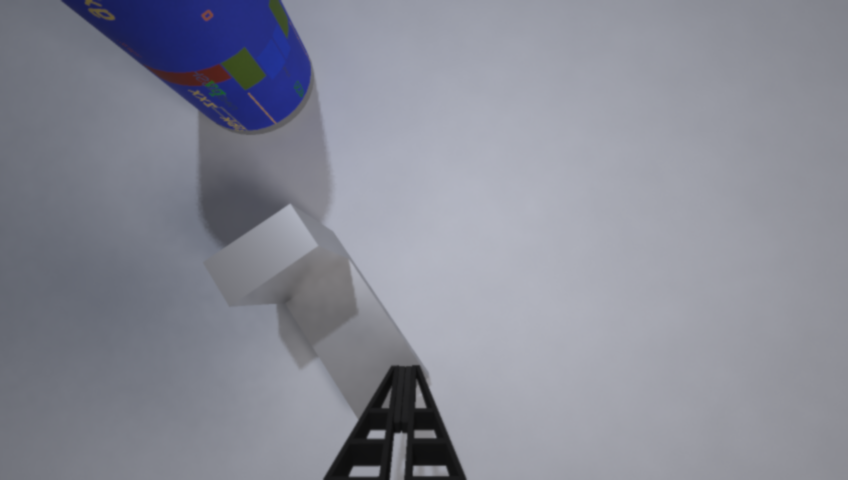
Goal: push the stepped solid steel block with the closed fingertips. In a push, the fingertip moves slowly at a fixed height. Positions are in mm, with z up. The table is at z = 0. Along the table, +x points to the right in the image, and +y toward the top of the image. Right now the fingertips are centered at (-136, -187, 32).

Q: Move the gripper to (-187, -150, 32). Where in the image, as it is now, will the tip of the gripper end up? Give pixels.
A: (284, 275)

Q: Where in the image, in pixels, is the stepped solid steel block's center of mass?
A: (318, 292)

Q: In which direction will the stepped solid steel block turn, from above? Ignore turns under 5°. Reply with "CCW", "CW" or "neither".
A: neither
